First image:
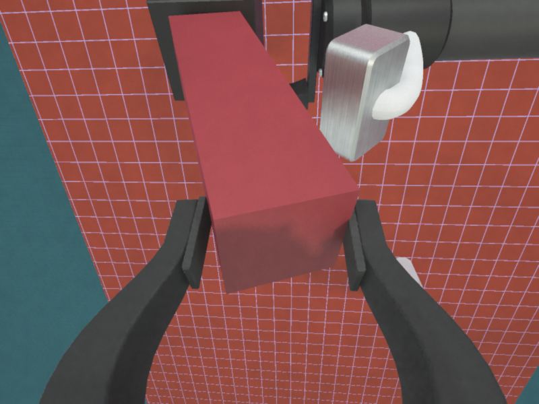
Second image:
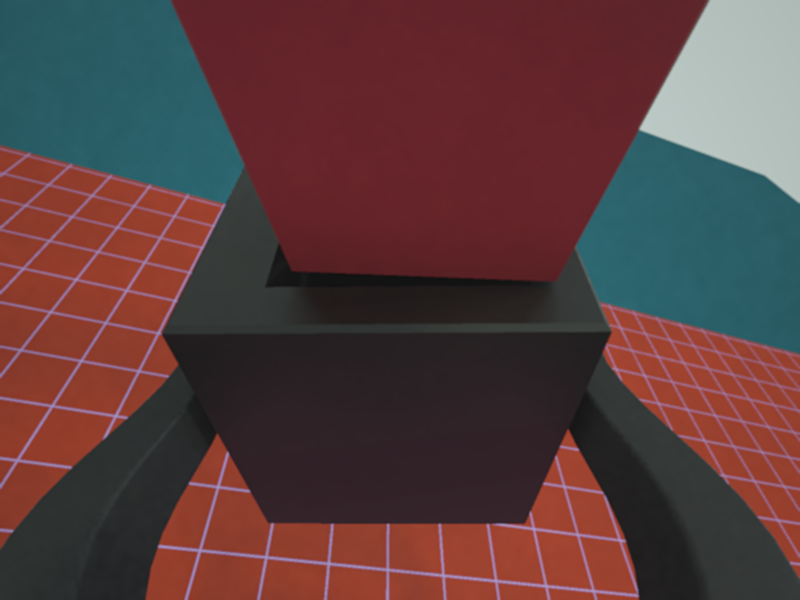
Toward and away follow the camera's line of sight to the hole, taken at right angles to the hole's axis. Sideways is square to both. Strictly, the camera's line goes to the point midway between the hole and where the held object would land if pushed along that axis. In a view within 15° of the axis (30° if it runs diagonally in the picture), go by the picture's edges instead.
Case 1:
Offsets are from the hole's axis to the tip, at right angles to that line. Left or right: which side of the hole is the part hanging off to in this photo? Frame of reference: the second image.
right

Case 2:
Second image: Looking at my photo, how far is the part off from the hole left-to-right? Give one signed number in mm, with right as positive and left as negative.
+4.8 mm

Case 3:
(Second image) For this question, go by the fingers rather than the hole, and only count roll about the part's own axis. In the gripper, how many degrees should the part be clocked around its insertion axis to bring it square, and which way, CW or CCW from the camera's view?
4° CCW

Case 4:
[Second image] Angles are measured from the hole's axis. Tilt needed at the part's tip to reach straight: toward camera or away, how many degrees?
Toward, 18°

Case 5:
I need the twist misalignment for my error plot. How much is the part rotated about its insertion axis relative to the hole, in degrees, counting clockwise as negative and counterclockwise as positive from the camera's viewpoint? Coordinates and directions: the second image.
-3°
